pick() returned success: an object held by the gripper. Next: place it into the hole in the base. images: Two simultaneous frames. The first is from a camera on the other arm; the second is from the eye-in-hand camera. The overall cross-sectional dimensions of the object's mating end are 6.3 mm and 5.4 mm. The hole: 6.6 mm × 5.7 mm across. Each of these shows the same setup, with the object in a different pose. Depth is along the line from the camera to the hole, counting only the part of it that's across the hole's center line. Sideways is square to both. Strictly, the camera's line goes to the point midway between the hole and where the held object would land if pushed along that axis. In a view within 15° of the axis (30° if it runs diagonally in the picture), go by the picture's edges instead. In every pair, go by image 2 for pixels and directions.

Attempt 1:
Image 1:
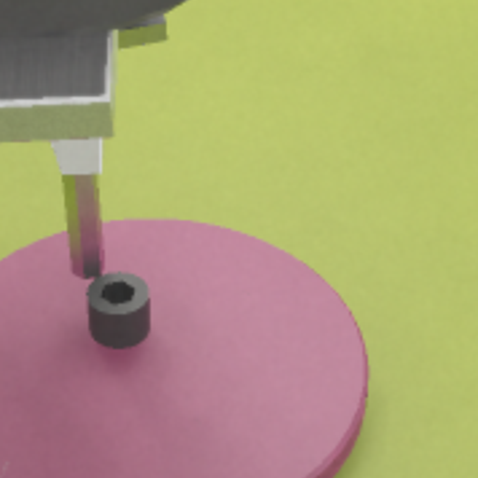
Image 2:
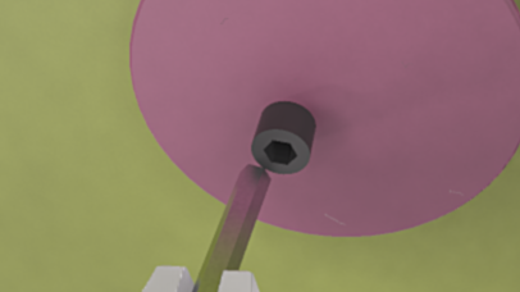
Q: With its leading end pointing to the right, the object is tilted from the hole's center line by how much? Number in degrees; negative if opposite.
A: +4

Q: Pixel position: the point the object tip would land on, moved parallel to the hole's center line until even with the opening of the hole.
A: [256, 172]

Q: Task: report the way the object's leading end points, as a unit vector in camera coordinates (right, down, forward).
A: [0.11, -0.61, 0.79]

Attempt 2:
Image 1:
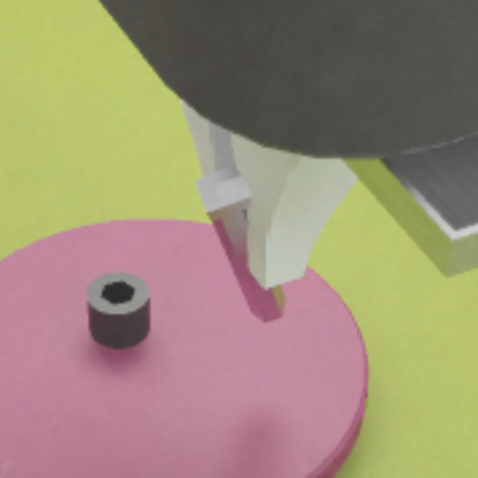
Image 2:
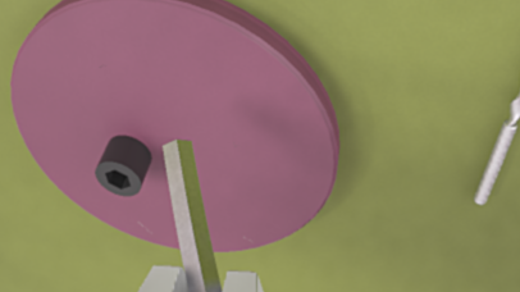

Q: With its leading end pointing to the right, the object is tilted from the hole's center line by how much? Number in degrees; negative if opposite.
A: -27

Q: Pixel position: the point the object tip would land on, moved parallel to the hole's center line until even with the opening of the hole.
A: [188, 117]

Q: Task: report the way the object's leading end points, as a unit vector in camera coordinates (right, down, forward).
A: [-0.32, -0.83, 0.46]

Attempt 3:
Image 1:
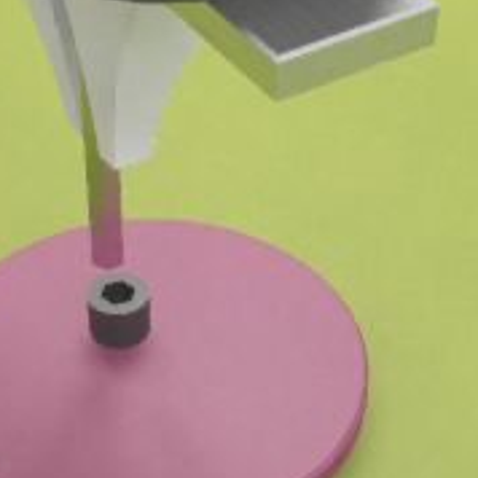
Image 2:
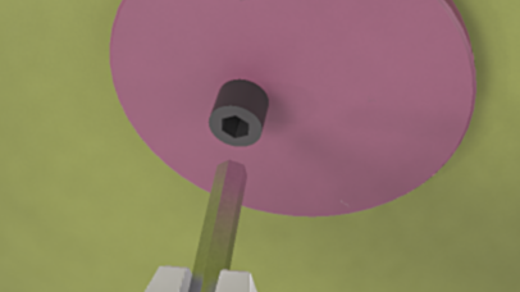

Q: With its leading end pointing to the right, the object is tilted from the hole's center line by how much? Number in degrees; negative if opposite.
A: -2

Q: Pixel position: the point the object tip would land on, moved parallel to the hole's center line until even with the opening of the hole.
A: [242, 134]

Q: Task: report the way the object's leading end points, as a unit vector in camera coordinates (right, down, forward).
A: [-0.03, -0.64, 0.77]

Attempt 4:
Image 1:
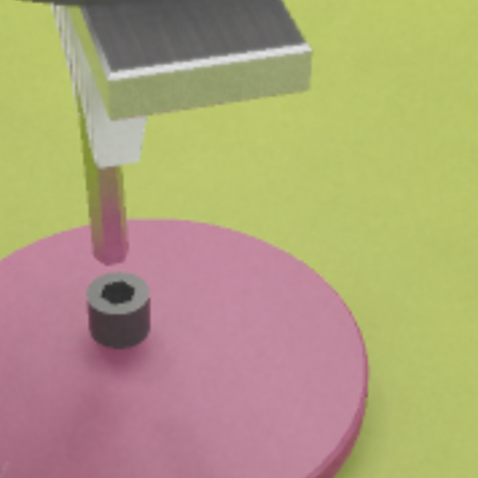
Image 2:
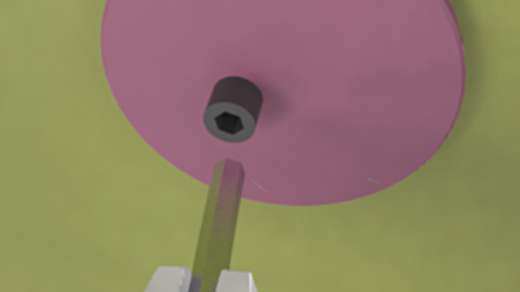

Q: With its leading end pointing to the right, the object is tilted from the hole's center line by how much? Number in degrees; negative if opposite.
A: -3

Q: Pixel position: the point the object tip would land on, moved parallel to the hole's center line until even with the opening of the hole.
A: [241, 128]

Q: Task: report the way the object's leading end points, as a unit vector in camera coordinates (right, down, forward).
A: [-0.04, -0.66, 0.75]
